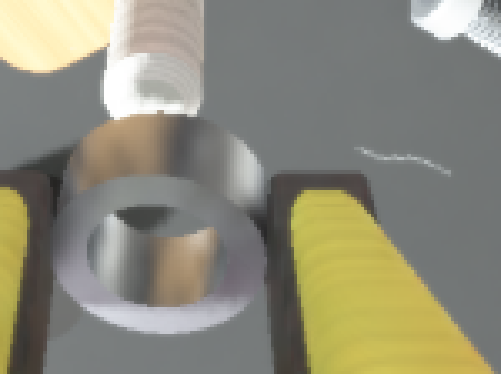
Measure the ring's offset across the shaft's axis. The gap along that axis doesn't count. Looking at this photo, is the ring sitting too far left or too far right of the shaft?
It's sitting too far right.
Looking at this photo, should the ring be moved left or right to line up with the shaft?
It should be moved left.
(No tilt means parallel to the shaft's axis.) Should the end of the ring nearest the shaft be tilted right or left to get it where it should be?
left
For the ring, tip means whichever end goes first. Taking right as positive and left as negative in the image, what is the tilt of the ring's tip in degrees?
2.8°
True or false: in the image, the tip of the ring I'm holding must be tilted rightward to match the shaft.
False
